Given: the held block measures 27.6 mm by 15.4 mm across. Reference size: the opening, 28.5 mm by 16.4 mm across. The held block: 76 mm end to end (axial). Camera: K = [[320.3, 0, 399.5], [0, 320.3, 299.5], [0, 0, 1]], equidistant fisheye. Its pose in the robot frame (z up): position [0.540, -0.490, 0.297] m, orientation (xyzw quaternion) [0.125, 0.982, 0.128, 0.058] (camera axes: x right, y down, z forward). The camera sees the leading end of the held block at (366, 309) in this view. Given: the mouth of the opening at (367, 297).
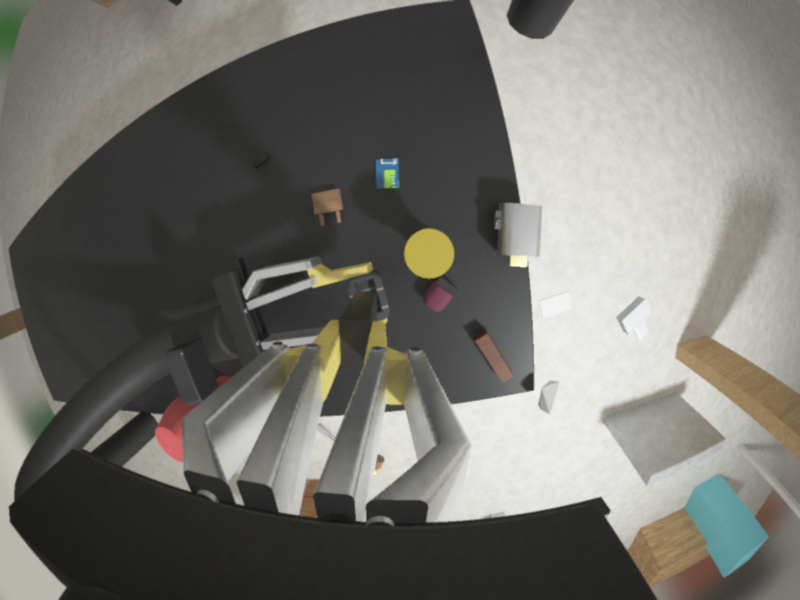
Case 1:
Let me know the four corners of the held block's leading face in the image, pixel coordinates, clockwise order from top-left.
(355, 291), (376, 290), (377, 326), (357, 327)
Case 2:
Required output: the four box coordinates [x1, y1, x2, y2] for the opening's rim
[353, 278, 382, 316]
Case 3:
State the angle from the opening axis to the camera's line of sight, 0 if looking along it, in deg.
13°
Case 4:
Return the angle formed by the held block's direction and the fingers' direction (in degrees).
0°
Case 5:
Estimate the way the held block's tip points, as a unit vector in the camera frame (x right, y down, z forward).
[-0.02, -0.22, 0.98]
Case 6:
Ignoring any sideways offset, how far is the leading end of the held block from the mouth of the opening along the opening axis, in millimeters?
Hard to tell from nearly end-on: probably 18 to 45 mm. A side view would help.
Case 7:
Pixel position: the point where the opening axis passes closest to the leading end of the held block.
(364, 306)
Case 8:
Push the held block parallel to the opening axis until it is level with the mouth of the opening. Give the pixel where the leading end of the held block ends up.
(369, 300)
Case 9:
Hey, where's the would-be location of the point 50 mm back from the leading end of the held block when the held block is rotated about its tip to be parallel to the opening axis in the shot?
(359, 330)
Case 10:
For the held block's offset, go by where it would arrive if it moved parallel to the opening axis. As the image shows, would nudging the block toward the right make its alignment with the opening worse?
Yes
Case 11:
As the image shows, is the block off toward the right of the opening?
Yes
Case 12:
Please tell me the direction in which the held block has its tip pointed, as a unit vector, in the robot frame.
[0.11, 0.02, -0.99]
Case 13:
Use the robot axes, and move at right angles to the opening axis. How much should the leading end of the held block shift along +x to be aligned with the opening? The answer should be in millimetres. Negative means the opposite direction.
1
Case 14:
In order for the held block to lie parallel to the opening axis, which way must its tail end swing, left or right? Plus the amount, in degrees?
0°
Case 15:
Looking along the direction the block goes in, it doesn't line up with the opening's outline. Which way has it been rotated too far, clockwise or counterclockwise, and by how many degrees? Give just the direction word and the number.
clockwise 15
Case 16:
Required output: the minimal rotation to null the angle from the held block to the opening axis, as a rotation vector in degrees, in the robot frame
[0, 0, 0]
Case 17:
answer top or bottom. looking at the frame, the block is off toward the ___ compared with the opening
bottom
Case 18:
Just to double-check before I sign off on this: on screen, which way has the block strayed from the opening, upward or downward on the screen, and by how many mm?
Downward, 2 mm
